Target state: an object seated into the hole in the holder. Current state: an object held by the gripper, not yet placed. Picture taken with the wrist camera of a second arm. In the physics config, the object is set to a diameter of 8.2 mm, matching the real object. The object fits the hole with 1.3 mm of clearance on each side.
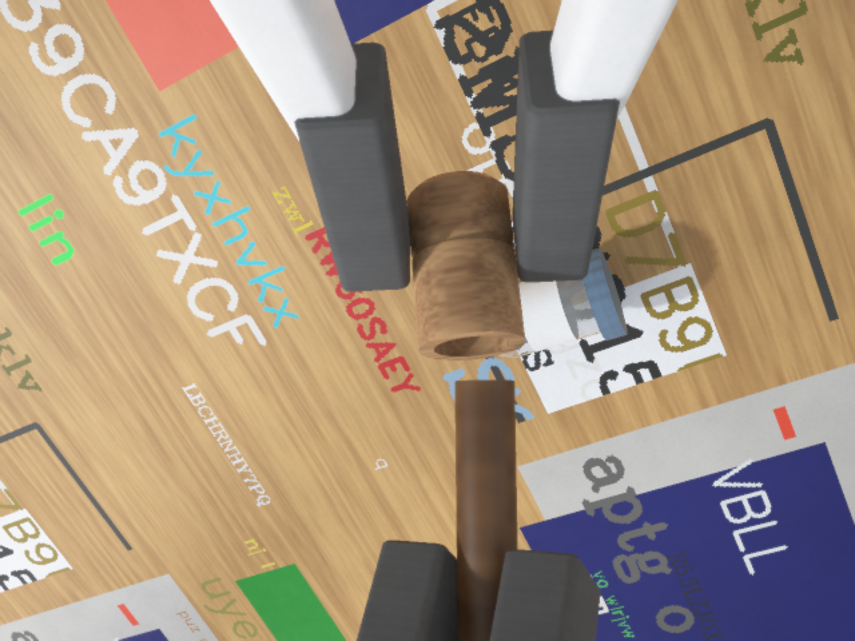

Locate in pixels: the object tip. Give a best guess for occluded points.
[484, 381]

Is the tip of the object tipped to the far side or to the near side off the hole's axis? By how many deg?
10° to the near side

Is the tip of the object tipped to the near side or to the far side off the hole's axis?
near side

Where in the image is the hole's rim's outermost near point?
[470, 336]

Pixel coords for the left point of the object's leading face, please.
[454, 381]

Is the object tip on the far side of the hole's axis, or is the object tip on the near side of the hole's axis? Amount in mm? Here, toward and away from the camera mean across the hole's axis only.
0.6 mm to the near side

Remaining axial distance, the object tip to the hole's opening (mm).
5.1 mm

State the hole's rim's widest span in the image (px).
77

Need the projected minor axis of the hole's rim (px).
19

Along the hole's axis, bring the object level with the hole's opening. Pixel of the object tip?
[480, 344]

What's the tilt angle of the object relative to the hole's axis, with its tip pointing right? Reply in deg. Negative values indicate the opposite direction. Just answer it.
5

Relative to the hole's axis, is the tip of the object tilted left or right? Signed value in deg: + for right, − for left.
5

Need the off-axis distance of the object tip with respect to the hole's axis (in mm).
1.4
